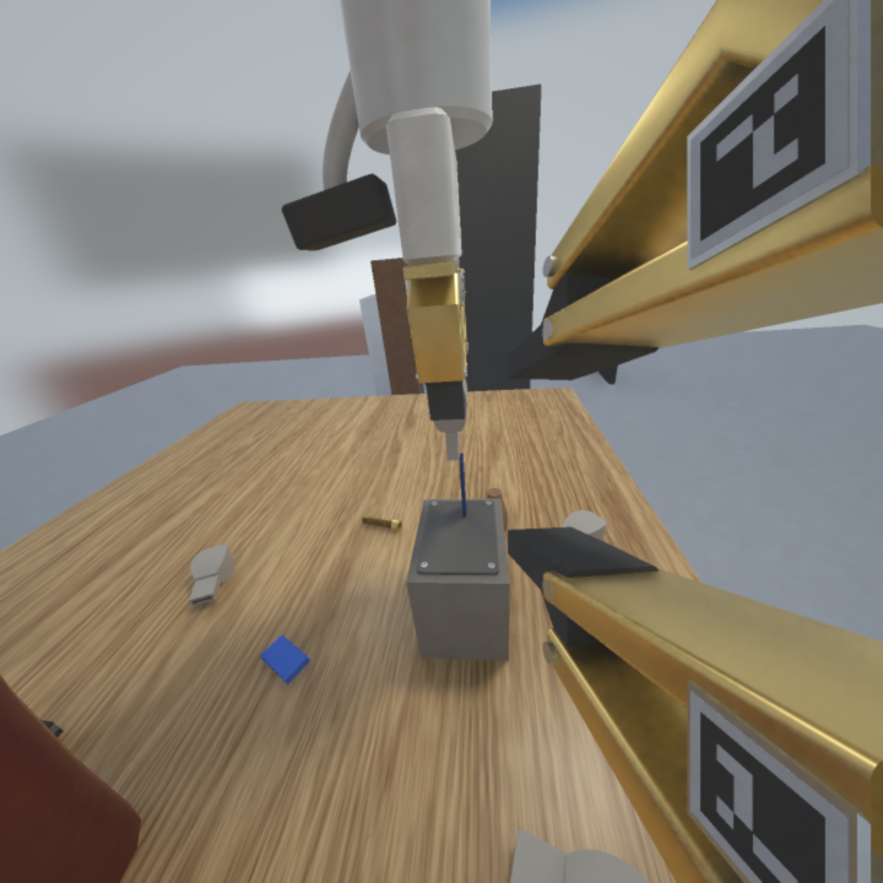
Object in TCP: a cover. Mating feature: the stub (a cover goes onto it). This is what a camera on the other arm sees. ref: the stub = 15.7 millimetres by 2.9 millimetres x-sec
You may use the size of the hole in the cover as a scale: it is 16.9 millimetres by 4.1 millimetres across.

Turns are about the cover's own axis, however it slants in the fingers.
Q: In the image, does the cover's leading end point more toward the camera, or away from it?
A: away
